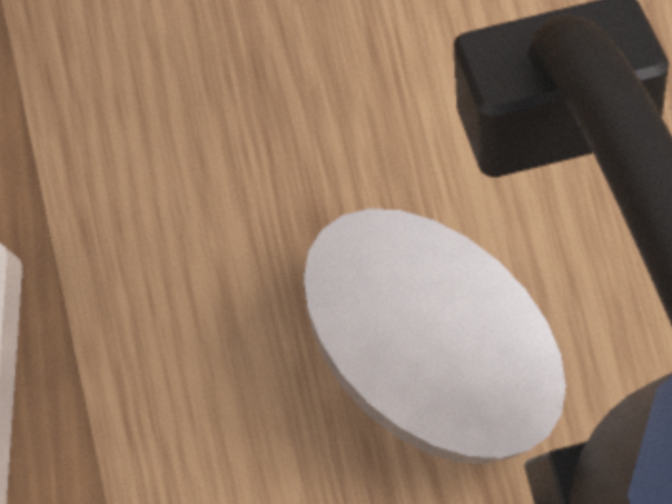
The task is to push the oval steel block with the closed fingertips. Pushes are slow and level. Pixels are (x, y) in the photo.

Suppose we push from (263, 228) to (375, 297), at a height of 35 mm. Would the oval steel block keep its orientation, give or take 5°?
Yes.

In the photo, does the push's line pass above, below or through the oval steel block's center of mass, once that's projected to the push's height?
Through it

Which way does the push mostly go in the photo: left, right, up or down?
right
